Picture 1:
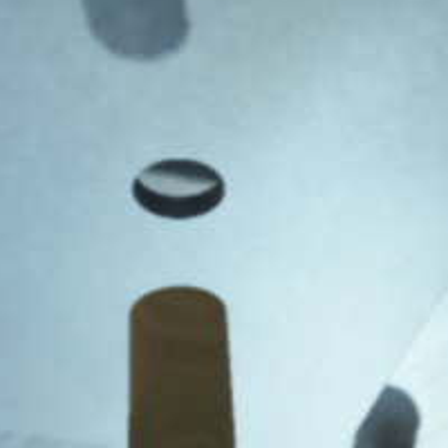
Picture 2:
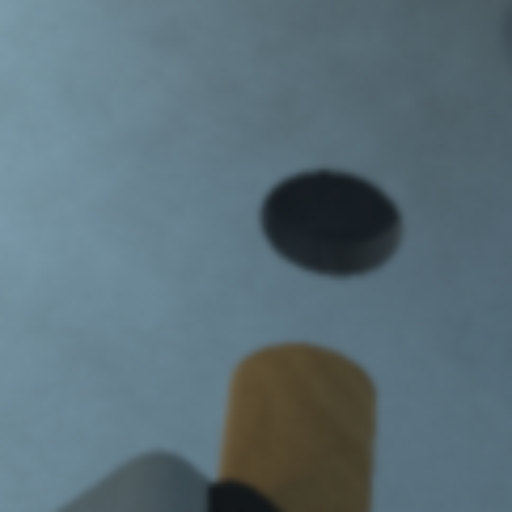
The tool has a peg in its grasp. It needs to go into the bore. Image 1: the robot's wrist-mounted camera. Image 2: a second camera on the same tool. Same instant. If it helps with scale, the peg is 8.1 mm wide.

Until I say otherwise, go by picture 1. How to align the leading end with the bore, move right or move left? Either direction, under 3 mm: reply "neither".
neither
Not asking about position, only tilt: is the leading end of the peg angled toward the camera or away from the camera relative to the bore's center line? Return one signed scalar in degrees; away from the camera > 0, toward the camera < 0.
-1
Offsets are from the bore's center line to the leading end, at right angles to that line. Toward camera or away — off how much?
0.7 mm away from the camera.
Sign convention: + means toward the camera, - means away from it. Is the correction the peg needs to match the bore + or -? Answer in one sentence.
The correction is +.
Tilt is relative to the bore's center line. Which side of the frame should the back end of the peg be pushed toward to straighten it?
Left
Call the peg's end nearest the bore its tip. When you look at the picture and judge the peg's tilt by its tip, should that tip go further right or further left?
The tip should go further right.
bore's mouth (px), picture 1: (178, 189)
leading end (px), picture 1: (178, 315)
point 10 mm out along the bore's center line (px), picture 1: (177, 298)
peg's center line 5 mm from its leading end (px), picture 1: (180, 379)
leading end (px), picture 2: (303, 393)
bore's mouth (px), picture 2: (331, 224)
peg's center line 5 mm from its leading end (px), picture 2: (294, 481)
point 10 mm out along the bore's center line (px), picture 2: (314, 372)
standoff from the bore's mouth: 11.0 mm
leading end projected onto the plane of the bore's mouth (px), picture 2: (322, 229)
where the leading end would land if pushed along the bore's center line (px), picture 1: (179, 194)
